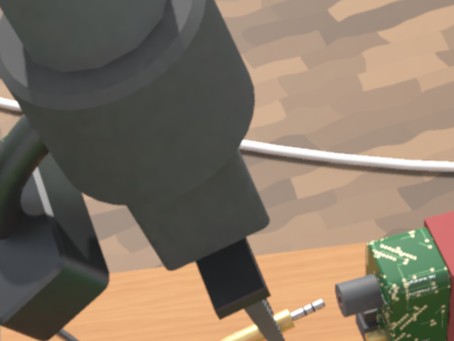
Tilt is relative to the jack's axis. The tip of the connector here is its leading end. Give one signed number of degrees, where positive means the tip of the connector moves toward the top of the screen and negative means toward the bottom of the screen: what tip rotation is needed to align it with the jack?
-9.4

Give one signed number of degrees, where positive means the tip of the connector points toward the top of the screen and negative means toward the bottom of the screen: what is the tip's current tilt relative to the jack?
9.4

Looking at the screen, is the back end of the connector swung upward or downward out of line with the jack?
downward

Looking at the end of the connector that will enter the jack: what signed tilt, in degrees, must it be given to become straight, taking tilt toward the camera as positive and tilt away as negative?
-11.9°

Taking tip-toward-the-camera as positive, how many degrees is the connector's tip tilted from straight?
11.9 degrees

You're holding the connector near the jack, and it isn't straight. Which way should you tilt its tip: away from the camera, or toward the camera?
away

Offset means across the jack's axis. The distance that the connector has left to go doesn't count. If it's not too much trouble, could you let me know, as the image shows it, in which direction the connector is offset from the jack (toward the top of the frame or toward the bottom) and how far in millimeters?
Toward the top of the frame, 1.1 mm

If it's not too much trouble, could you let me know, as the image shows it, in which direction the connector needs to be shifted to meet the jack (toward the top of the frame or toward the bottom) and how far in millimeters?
Toward the bottom of the frame, 1.1 mm
